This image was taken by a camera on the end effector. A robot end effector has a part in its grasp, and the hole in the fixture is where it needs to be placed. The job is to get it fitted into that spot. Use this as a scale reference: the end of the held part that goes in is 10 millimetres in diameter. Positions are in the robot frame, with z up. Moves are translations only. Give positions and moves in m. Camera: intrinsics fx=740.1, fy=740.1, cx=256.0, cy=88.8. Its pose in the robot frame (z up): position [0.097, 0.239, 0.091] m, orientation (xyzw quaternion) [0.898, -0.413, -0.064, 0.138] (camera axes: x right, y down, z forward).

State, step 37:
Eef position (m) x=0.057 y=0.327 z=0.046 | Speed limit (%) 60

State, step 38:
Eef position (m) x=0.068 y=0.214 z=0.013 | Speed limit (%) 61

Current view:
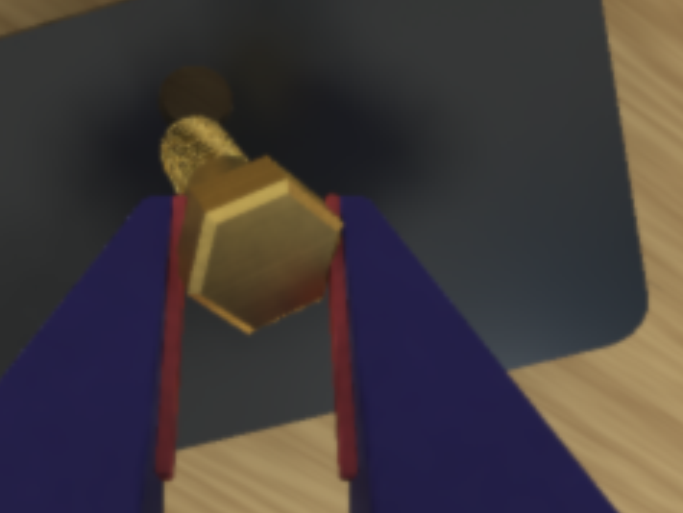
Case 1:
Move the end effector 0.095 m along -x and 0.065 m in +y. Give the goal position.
x=-0.027 y=0.279 z=0.013
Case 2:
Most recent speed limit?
61%
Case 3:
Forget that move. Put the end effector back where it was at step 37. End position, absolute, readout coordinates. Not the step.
x=0.057 y=0.327 z=0.046
